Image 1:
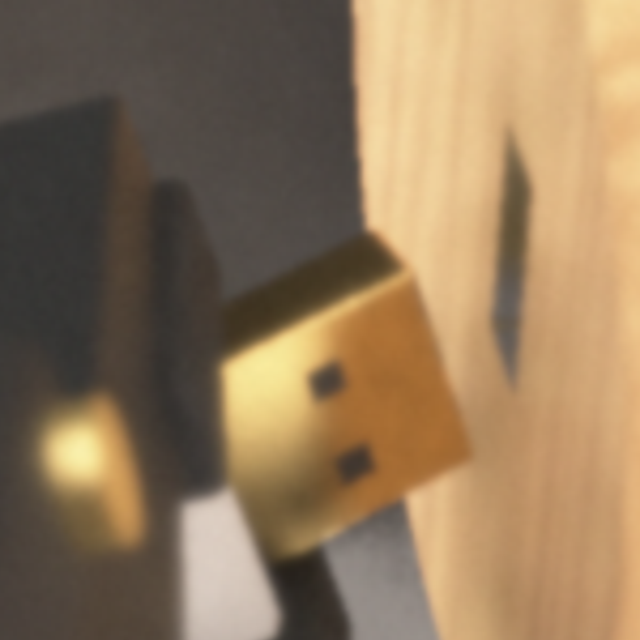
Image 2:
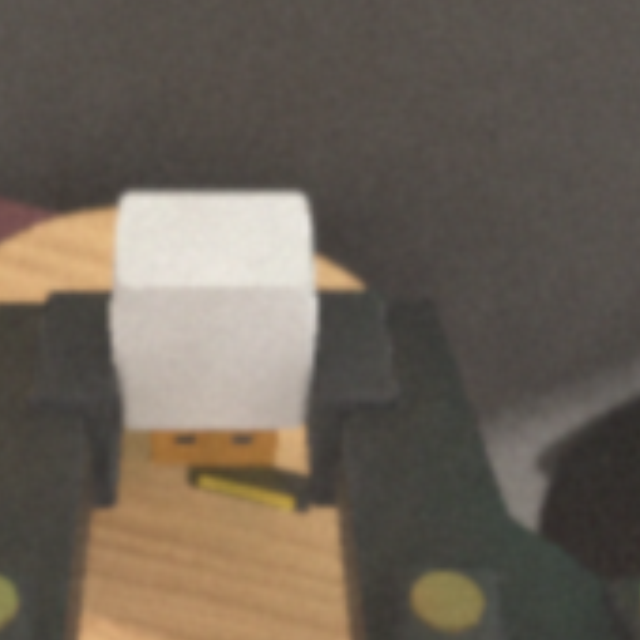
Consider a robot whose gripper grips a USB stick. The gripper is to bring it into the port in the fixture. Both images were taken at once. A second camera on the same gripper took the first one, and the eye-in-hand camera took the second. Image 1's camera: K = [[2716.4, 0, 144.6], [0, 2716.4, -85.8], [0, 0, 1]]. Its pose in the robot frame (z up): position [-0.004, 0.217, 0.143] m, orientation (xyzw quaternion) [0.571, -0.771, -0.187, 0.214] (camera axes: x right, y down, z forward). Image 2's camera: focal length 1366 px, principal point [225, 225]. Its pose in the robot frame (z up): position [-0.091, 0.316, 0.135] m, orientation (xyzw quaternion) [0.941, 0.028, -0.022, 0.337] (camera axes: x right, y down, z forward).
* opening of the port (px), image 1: [511, 259]
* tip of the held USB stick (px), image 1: [426, 343]
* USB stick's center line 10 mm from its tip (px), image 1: [241, 438]
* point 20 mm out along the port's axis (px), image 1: [86, 294]
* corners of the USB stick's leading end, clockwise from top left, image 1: [374, 223], [415, 270], [478, 460], [437, 410]
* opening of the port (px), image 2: [249, 480]
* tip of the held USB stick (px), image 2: [214, 444]
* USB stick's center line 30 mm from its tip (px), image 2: [213, 274]
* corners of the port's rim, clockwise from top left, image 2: [189, 444], [311, 474], [310, 516], [185, 485]
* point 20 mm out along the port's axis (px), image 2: [316, 343]
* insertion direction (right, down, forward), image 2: [-0.29, 0.73, 0.62]
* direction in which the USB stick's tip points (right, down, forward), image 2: [-0.01, 0.58, 0.82]
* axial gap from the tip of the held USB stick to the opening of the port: 3.8 mm
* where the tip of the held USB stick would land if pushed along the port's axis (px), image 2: [203, 468]
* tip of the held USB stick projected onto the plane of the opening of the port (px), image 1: [504, 336]
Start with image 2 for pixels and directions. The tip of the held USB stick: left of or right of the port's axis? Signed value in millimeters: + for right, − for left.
-4.6
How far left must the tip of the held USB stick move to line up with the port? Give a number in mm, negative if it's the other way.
-4.6
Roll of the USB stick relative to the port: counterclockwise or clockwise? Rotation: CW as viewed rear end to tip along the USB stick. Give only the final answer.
counterclockwise
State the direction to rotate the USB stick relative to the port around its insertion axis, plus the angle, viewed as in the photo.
clockwise, 6°
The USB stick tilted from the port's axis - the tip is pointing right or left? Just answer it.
right
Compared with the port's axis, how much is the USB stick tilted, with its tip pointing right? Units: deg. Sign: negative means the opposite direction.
10
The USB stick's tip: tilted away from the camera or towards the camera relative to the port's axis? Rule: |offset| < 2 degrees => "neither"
away
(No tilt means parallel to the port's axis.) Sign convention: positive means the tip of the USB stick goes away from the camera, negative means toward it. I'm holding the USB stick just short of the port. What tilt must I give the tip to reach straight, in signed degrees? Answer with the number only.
-19
